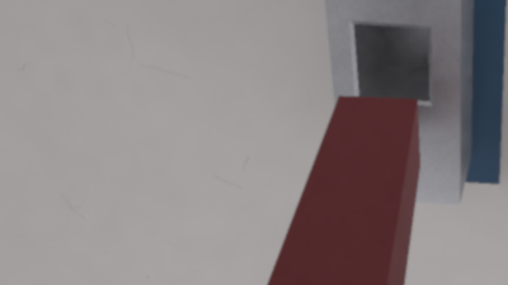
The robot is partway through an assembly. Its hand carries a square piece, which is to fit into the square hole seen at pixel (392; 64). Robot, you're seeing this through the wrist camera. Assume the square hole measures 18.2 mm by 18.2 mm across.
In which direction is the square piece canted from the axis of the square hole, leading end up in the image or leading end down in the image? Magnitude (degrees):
Up, 10°
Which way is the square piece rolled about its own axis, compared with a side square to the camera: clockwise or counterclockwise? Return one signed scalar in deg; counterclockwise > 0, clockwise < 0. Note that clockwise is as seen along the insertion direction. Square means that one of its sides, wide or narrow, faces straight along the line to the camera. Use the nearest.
16
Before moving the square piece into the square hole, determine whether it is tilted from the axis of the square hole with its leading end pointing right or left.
Left
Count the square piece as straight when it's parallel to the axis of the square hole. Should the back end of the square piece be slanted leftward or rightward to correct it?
It should be slanted leftward.
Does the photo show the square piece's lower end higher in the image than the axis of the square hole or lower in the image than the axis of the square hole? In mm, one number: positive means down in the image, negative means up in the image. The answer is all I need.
12.1
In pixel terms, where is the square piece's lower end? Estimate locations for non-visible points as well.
(381,131)
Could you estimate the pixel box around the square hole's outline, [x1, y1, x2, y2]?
[352, 24, 429, 102]
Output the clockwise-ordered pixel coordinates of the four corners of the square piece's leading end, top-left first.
(339,95), (417,98), (420,164), (347,162)
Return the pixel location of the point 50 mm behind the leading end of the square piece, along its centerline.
(349,266)
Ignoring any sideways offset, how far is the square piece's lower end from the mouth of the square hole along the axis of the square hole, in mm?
15.4 mm
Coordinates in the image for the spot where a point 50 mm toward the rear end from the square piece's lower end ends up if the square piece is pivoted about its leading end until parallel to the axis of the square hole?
(321,225)
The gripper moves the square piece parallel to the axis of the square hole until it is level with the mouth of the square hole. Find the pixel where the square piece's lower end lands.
(393,111)
